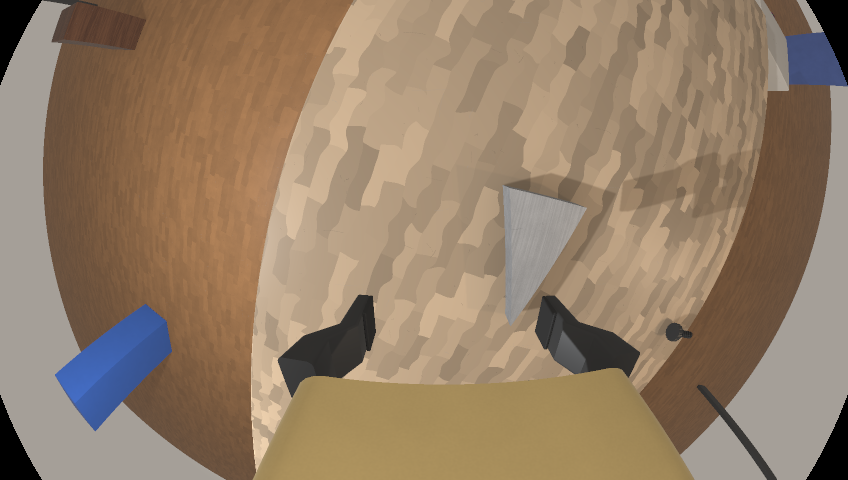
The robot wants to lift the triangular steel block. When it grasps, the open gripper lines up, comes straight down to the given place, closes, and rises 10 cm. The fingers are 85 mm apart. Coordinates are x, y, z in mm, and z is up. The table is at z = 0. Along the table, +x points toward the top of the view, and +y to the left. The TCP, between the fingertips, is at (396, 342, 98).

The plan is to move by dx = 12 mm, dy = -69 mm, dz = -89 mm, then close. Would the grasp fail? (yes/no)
no
